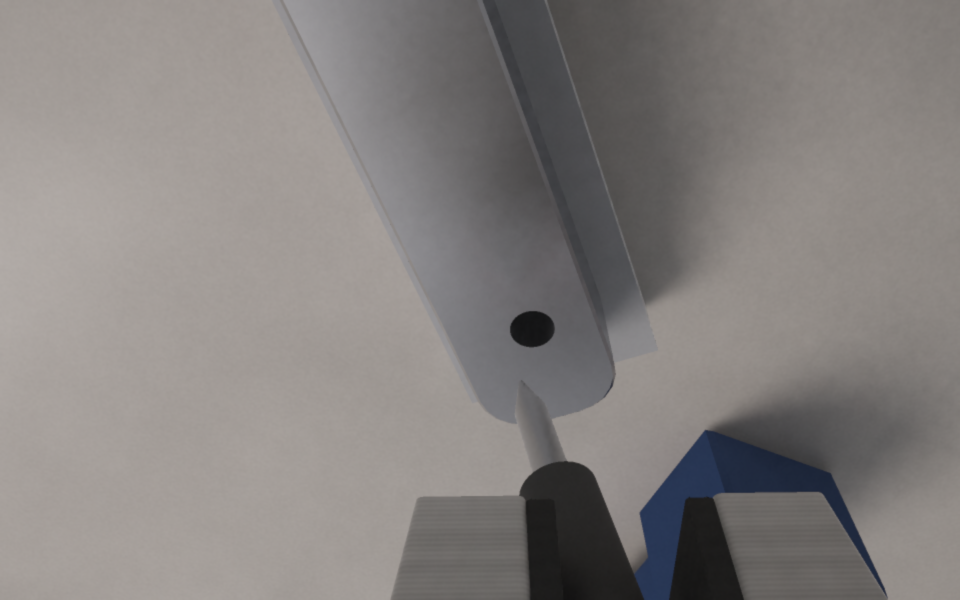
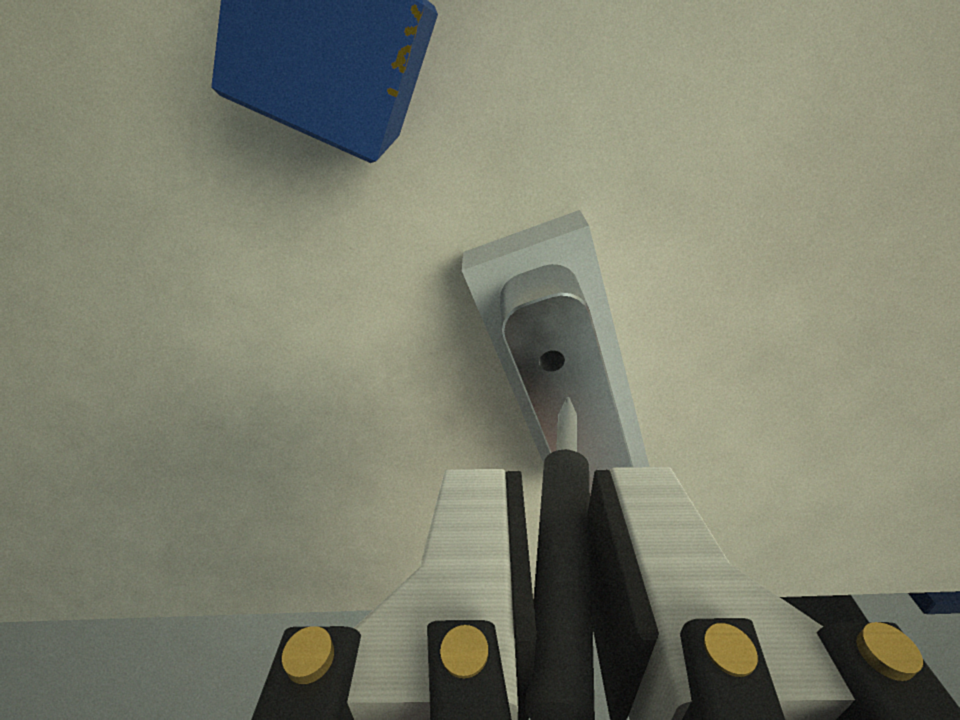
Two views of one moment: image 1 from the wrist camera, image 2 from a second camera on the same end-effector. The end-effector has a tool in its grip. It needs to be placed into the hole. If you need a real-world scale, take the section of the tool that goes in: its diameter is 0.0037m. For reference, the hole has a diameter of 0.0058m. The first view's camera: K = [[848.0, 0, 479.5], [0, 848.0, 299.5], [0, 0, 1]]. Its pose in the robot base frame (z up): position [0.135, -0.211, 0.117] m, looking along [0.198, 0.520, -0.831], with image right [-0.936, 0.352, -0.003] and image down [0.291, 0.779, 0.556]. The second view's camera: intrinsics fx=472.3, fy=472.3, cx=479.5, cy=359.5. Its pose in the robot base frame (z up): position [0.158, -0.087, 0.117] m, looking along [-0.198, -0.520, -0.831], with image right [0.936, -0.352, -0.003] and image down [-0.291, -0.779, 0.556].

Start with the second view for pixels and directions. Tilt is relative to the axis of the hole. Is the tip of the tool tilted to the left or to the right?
The tip is tilted to the right.
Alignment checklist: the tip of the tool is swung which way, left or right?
right
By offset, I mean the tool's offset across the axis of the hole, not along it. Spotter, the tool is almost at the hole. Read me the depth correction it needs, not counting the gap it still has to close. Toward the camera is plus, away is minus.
+2 mm
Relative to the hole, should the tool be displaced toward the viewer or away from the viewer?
Toward the viewer
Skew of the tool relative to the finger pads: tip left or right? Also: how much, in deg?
9° right
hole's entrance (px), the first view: (532, 329)
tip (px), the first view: (521, 382)
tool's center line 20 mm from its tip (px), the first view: (562, 504)
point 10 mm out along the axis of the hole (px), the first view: (536, 378)
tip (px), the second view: (568, 397)
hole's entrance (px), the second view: (552, 361)
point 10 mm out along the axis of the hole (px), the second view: (557, 387)
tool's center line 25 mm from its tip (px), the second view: (565, 496)
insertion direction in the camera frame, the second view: [0.00, -0.56, 0.83]
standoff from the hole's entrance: 0.012 m
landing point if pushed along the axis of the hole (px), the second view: (560, 365)
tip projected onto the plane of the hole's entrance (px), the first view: (517, 322)
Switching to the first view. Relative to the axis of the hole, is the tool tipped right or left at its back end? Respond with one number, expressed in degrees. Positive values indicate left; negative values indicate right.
-10
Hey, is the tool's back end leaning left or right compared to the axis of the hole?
right
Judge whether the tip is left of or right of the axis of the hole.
left
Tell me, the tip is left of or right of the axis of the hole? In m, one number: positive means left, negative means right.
0.002
